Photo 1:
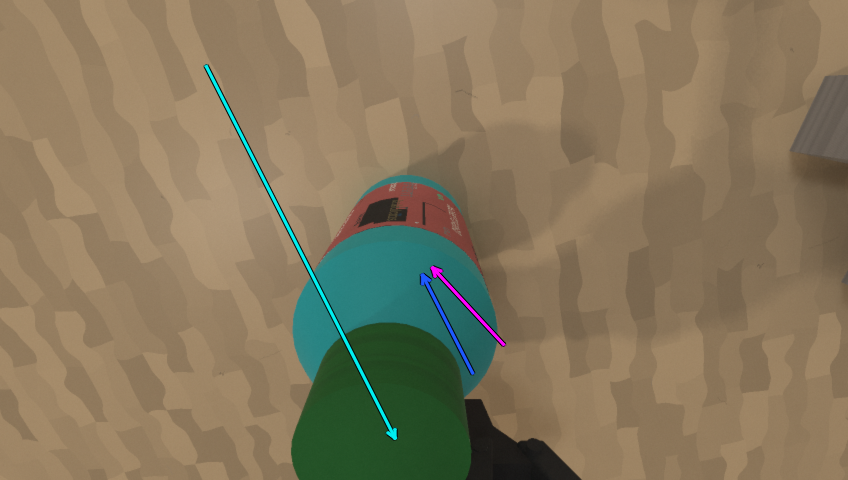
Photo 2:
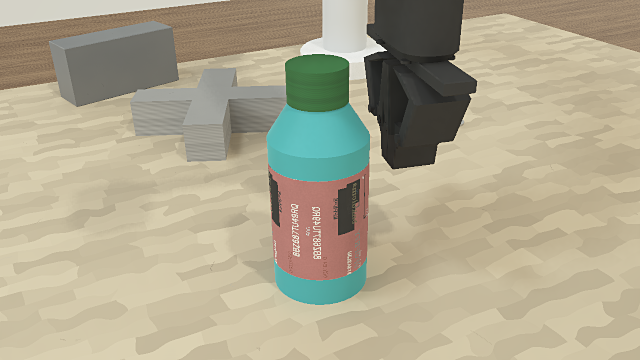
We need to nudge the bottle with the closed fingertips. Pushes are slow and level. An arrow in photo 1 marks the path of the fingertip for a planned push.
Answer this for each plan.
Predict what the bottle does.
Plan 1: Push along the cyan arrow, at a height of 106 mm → It starts to tip over.
